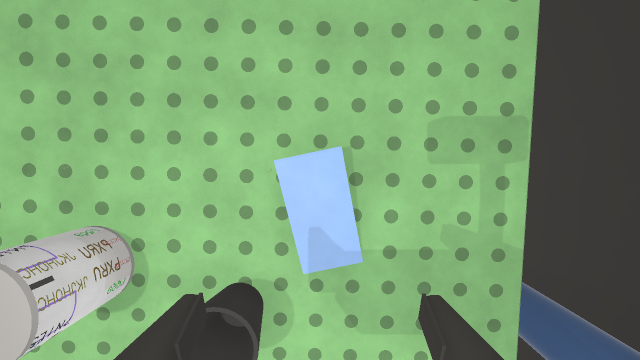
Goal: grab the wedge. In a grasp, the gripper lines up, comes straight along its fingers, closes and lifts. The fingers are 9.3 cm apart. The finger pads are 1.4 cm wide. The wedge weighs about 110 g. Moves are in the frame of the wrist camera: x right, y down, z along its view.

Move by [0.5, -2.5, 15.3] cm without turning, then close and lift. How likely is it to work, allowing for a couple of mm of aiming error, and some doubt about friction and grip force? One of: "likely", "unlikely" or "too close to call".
too close to call

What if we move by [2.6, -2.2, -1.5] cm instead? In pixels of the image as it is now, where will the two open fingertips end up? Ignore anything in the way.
[257, 262] and [499, 262]

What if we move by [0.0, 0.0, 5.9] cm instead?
[239, 267] and [390, 267]
